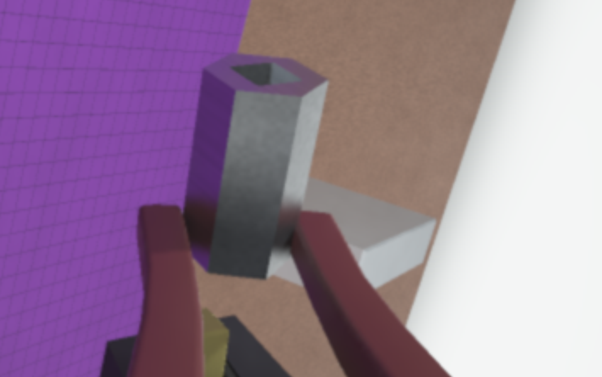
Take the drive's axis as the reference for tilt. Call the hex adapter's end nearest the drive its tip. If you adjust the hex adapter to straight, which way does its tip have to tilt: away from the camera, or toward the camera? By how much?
Toward the camera, 2 degrees
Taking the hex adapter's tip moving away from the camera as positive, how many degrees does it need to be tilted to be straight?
-2°
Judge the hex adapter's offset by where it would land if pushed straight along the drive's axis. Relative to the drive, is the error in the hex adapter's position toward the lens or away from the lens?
Away from the lens
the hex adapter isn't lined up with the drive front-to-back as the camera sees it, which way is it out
back, away from the camera
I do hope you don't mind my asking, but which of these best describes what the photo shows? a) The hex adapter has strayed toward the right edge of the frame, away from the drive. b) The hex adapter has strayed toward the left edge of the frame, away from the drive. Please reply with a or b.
a
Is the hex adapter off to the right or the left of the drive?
It's off to the right.
